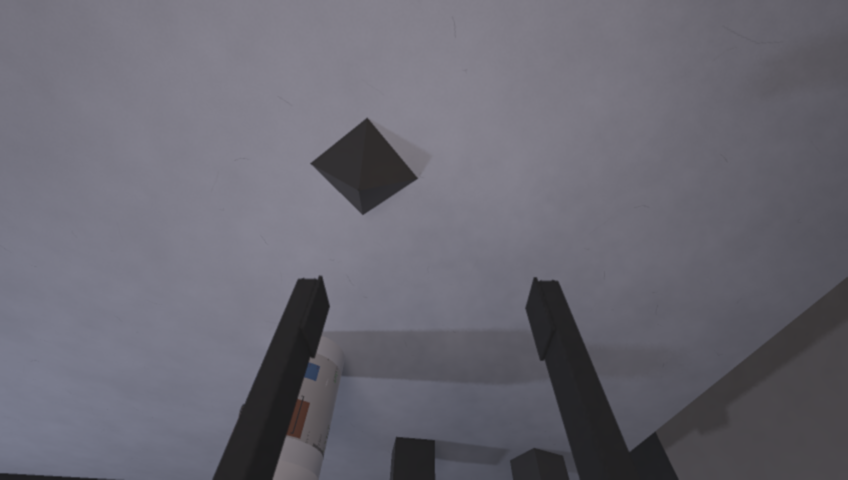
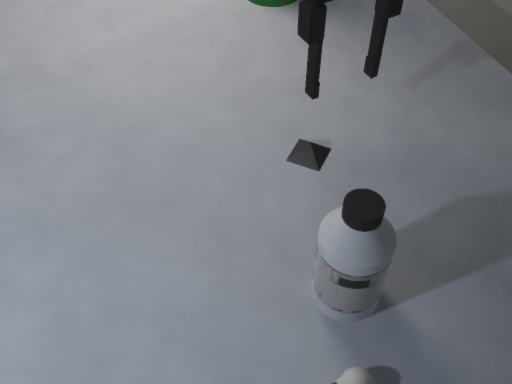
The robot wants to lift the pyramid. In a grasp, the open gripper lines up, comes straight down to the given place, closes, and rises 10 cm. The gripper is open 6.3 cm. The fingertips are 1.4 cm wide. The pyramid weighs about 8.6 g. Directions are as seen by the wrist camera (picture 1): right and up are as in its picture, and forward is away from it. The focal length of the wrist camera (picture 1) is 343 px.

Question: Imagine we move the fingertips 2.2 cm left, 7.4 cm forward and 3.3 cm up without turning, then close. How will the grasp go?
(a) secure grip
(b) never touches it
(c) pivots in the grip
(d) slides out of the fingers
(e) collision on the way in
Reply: d

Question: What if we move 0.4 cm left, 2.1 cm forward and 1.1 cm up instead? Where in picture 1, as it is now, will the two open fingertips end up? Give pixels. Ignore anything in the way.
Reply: (331, 252) and (500, 254)

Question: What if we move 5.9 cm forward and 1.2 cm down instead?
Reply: (361, 298) and (491, 299)

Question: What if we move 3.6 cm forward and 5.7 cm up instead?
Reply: (351, 141) and (502, 141)

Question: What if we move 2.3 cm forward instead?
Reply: (343, 282) and (510, 283)

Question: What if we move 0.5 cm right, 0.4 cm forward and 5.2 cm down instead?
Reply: (345, 449) and (541, 452)

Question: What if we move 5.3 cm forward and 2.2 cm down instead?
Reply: (358, 321) and (494, 322)
